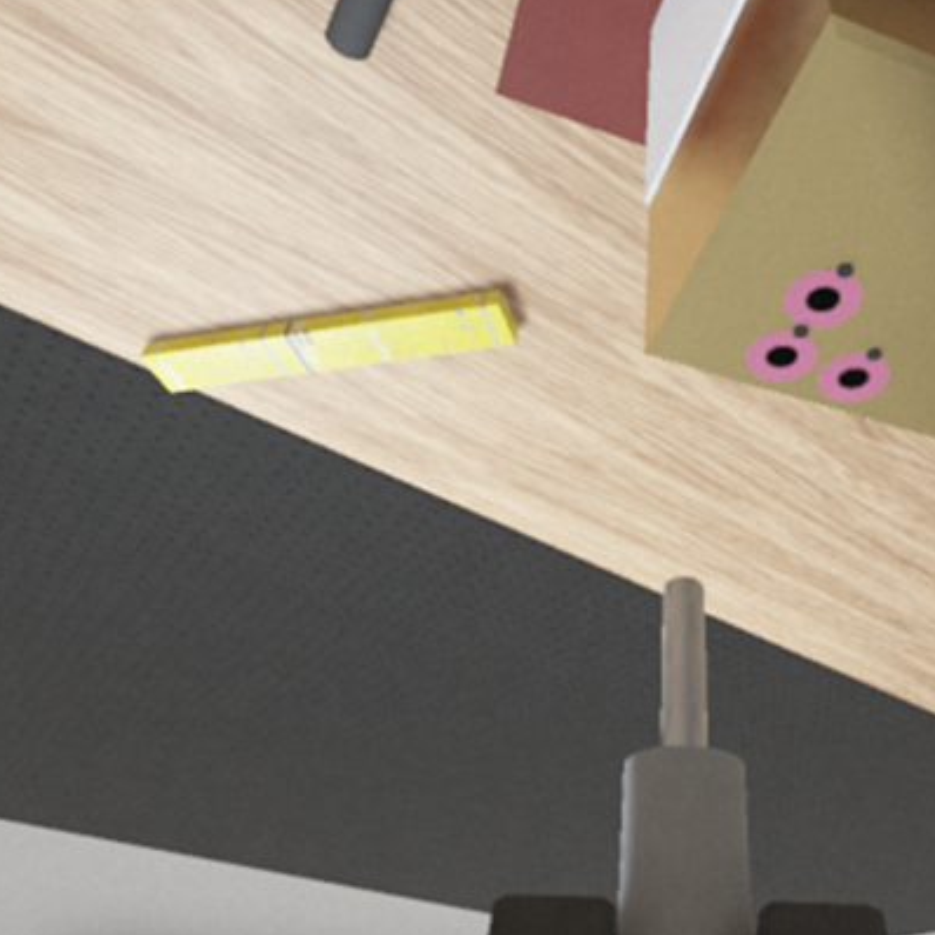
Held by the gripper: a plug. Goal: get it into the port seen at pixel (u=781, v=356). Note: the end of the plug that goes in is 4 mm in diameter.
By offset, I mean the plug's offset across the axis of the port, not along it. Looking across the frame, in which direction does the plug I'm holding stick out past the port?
To the left.

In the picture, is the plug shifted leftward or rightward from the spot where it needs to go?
It's shifted leftward.

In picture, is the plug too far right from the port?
No

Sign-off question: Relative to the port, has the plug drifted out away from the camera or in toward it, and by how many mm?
In toward the camera, 5 mm

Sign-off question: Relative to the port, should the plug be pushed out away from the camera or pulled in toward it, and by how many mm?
Out away from the camera, 5 mm

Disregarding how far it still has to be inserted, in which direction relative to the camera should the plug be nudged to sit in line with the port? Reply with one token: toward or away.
away
